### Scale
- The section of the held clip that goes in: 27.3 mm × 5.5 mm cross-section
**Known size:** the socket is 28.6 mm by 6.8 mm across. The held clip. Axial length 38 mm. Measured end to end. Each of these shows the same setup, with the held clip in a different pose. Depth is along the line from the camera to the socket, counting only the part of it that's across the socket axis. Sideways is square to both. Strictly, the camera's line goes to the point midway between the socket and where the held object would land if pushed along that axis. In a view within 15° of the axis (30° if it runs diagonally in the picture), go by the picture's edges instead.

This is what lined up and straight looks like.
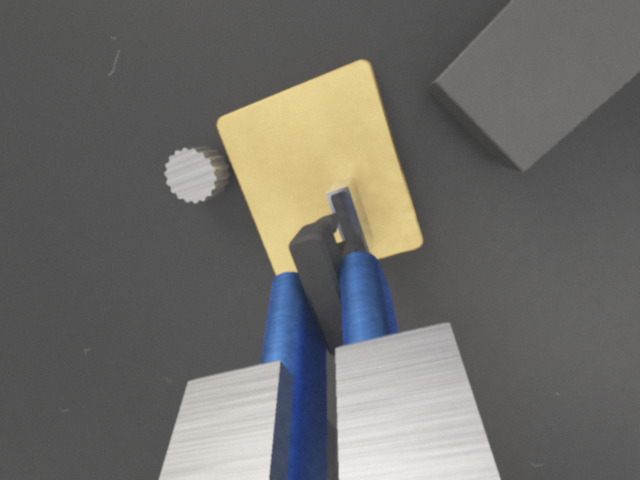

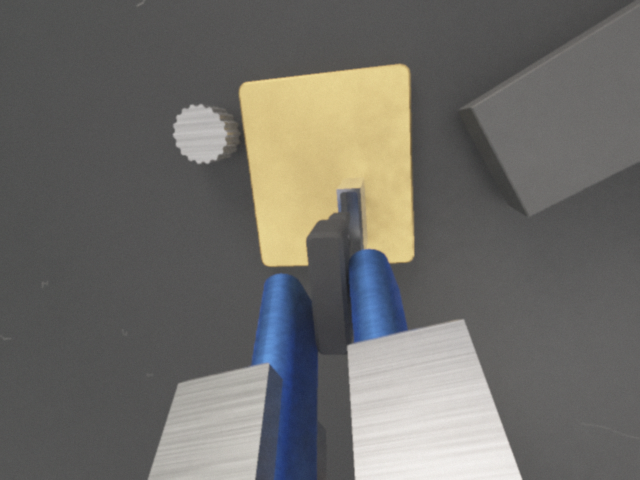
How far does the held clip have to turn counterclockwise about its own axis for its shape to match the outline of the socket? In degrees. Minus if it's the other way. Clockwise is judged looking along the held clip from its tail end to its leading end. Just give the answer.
0
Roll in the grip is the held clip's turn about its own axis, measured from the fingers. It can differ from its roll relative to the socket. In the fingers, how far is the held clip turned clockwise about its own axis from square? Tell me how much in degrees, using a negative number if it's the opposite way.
15
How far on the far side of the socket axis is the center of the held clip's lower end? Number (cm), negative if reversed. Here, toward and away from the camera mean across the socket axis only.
-0.02
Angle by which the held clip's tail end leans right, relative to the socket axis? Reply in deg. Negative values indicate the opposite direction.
0
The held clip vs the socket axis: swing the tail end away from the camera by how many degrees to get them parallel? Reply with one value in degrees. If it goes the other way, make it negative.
0
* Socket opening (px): (350, 227)
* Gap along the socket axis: 2.87 cm

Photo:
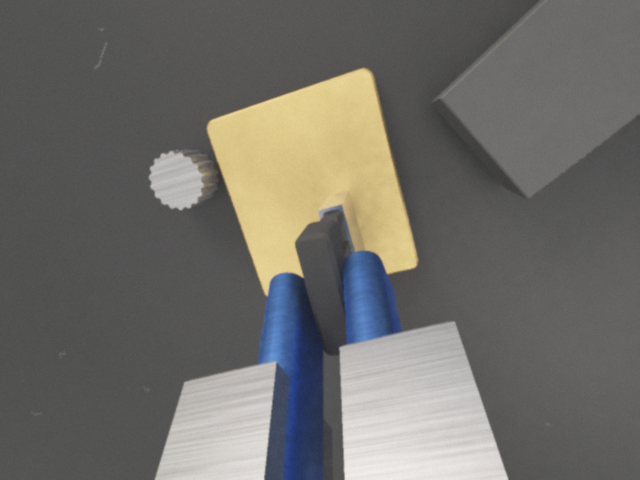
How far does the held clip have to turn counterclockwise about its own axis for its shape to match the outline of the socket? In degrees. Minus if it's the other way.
2
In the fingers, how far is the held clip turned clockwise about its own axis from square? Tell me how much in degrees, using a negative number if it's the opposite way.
5
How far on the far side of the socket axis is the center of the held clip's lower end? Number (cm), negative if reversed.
-0.55
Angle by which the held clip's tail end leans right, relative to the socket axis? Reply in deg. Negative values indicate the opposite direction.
0
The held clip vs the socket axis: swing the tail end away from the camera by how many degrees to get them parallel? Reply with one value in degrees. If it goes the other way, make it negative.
0
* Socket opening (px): (341, 246)
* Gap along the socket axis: 1.86 cm

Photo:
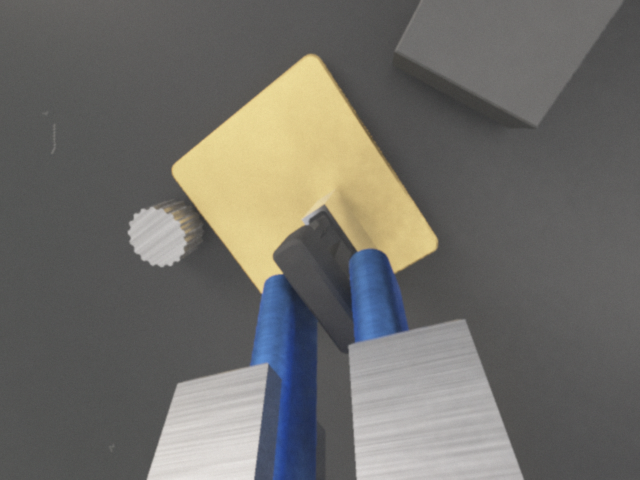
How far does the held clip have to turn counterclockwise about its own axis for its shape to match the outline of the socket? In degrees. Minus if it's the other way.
0
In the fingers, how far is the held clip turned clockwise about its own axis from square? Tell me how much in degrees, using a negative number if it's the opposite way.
-16
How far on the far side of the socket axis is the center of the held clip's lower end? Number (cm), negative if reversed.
-0.02
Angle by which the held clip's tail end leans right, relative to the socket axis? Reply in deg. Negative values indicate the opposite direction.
0
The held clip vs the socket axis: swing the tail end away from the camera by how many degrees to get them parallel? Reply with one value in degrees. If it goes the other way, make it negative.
0
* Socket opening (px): (340, 250)
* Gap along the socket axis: 0.02 cm

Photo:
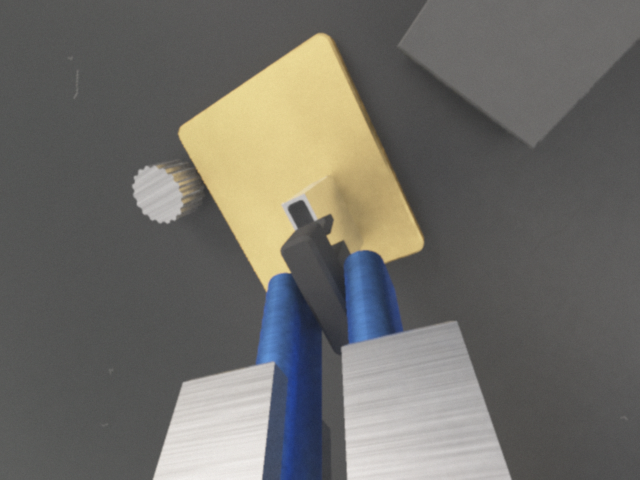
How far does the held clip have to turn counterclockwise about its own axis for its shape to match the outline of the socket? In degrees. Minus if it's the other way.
0
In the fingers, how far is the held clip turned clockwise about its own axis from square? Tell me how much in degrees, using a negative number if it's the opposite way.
-8
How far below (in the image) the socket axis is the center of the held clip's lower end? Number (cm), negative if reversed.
0.17
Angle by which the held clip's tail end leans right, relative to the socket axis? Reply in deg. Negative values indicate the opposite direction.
8
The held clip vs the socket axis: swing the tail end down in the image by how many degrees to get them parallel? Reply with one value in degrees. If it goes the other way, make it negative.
5
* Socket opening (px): (314, 240)
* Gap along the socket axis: 0.14 cm

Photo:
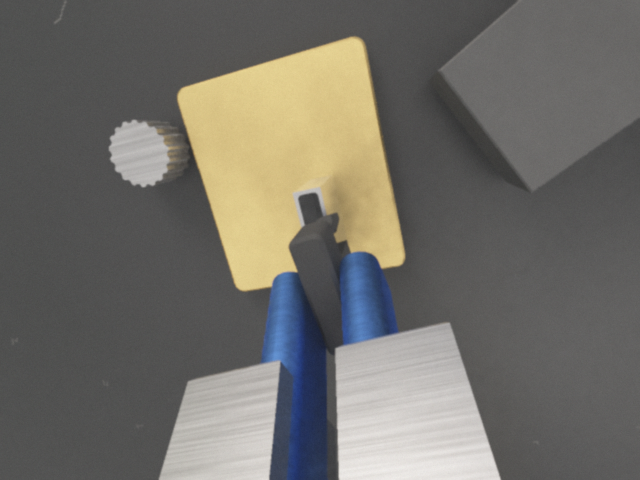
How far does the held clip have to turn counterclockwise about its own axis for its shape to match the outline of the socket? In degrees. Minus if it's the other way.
-6
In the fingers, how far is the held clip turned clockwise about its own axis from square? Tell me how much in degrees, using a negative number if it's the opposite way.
0
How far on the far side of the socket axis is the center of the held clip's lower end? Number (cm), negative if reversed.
0.03
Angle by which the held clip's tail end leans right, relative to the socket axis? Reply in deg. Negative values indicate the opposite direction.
0
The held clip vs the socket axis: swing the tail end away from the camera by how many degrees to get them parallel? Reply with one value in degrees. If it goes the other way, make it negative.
0
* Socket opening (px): (317, 235)
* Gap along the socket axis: 0.20 cm

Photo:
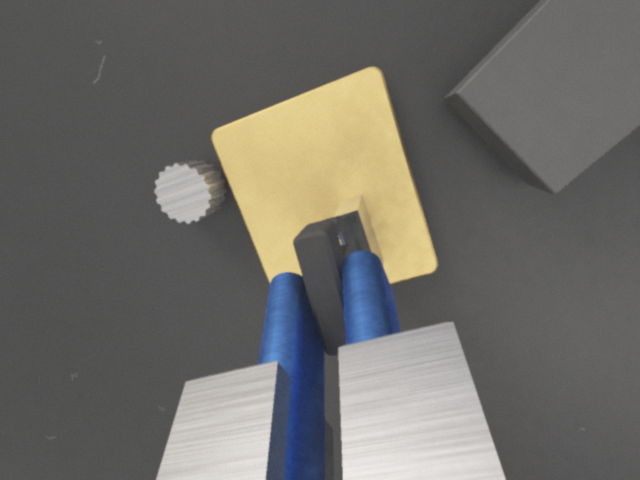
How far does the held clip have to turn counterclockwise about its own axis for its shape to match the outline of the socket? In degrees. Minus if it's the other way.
4
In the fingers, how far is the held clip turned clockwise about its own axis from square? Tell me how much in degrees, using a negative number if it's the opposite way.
4
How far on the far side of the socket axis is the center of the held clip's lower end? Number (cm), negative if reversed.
-0.33
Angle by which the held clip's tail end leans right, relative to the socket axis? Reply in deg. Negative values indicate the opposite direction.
-1
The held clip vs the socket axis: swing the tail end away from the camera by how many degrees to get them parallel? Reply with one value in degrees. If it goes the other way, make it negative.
2
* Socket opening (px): (358, 254)
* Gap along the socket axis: 1.20 cm
